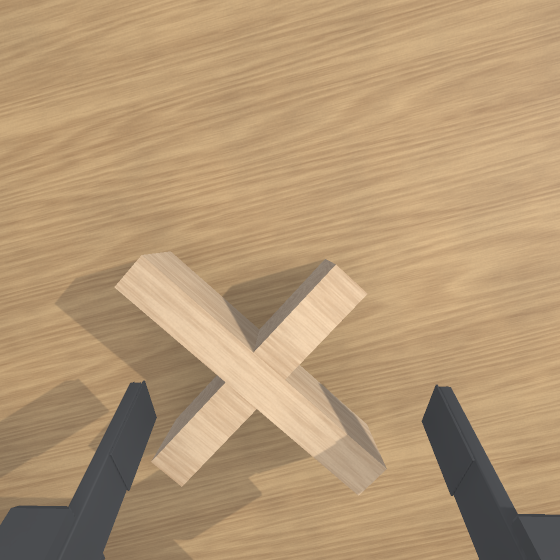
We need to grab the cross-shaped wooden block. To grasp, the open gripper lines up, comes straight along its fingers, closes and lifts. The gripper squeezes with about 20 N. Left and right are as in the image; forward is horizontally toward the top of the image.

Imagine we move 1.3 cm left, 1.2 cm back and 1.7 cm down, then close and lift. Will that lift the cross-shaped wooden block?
Yes

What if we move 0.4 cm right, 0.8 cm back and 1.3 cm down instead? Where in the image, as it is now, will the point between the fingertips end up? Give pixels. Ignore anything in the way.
(297, 403)

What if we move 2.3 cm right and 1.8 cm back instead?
(346, 445)

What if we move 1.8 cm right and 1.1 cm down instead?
(332, 388)

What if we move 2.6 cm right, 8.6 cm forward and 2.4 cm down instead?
(350, 183)
